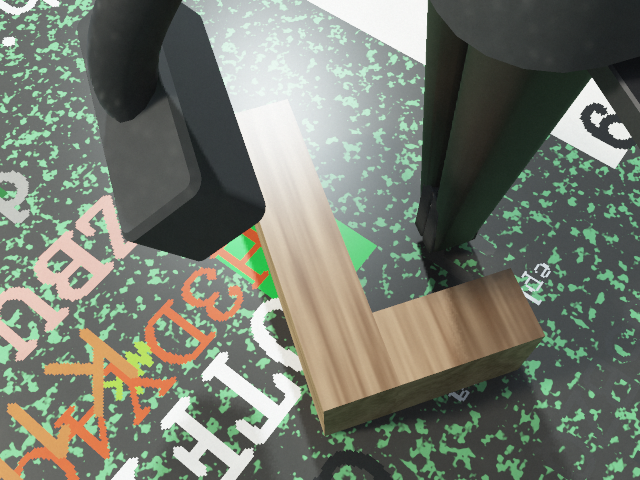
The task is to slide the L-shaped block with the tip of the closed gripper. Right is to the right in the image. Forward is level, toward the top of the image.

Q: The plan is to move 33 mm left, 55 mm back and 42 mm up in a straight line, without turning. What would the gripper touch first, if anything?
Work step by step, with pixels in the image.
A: Path of the gripper's tip: [444, 230] to [358, 343]
Height above the table: 6 mm to 48 mm
After 41 mm, a finger hits the L-shaped block at [433, 293].
Answer: The L-shaped block
